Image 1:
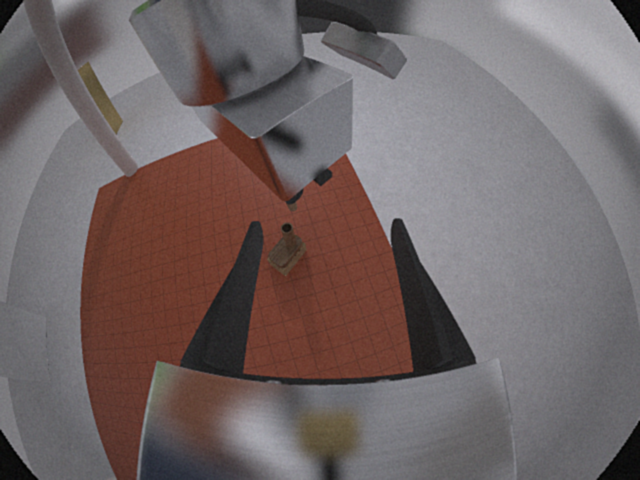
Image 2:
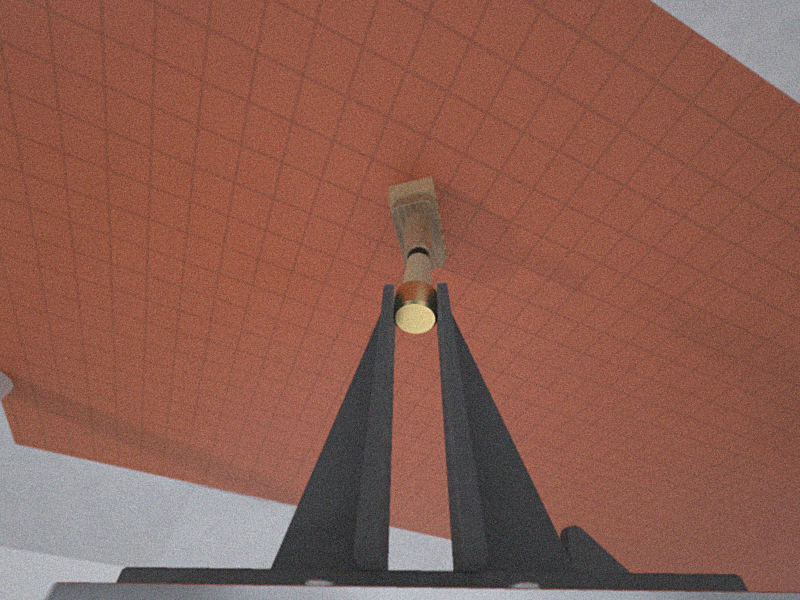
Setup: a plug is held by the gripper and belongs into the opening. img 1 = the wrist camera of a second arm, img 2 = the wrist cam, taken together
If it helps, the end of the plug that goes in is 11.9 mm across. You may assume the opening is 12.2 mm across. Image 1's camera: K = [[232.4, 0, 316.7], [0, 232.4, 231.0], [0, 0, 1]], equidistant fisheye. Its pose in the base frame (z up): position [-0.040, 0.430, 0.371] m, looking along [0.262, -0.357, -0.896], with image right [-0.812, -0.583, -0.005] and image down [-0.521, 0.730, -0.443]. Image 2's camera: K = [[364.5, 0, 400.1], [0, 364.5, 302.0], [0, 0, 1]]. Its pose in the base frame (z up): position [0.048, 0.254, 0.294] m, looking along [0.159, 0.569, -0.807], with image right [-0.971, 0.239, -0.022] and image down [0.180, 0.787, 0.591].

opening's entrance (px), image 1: (286, 227)
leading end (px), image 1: (292, 207)
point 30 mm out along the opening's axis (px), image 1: (283, 215)
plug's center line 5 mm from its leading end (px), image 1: (292, 205)
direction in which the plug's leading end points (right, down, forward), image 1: [0.08, 0.44, 0.89]
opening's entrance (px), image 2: (418, 257)
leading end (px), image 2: (418, 262)
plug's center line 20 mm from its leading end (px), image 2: (416, 289)
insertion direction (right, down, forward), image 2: [0.02, -0.59, 0.81]
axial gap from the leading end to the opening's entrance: 29.9 mm
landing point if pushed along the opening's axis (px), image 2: (417, 233)
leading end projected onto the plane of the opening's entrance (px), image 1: (295, 220)
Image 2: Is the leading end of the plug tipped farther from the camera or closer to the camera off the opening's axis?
closer
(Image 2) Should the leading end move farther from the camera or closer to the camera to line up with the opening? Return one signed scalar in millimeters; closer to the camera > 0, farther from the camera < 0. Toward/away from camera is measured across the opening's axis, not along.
-13.9
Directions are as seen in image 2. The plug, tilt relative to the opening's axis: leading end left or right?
right
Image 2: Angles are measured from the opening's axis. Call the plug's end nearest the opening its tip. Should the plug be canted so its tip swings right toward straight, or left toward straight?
Left
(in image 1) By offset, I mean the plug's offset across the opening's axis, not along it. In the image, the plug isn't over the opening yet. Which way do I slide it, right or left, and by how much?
Left, 12.0 mm
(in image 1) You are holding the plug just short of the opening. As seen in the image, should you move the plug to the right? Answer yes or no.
No
